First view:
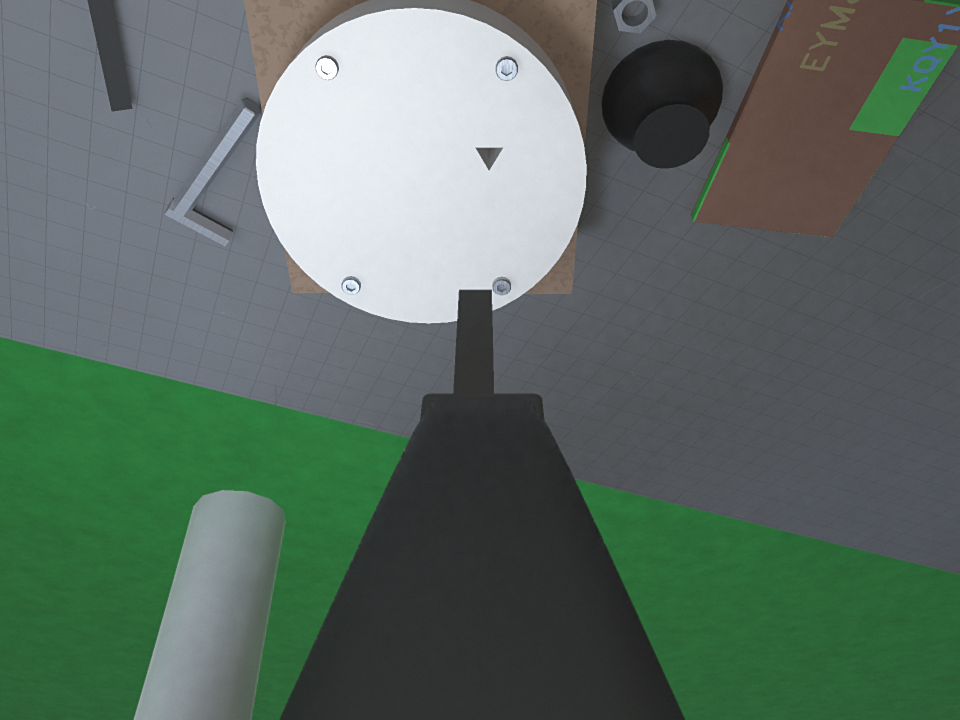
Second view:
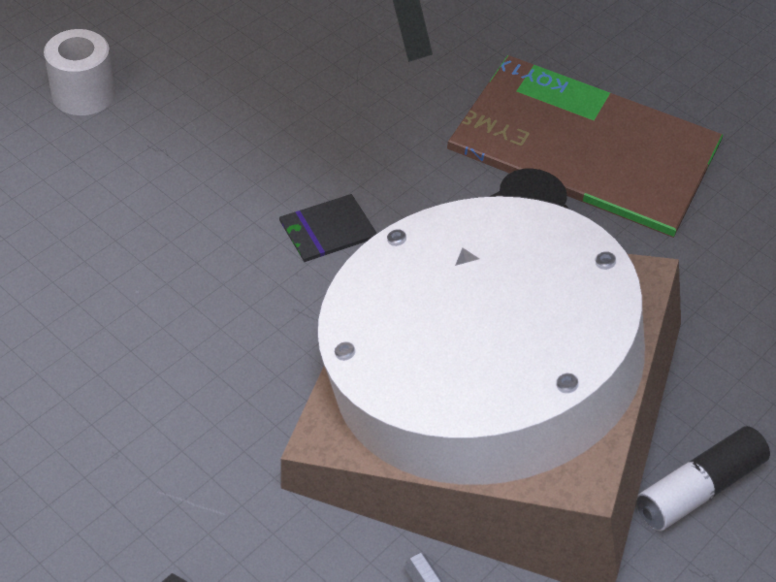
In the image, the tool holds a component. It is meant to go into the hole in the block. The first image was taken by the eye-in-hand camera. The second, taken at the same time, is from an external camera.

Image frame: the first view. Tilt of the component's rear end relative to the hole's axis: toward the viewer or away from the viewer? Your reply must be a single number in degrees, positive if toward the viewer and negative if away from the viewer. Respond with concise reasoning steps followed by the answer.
If it were straight, the component would be seen about 31° from end-on
It's seen about 29° from end-on
Its rear end leans 31 - 29 = 2° toward the viewer, so its leading end points away from the viewer
So: 2
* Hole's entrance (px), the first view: x=489, y=155
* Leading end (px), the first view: x=475, y=298
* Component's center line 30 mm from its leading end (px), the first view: x=474, y=374
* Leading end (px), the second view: x=419, y=54
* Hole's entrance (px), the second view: x=465, y=257
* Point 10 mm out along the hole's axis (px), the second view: x=461, y=236
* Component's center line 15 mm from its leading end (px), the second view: x=408, y=11
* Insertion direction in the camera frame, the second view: [0.18, 0.68, 0.71]
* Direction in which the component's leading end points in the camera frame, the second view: [0.22, 0.69, 0.69]
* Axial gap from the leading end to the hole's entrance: 87.6 mm
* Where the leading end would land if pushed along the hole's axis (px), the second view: x=461, y=265
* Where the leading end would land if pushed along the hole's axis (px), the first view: x=477, y=154
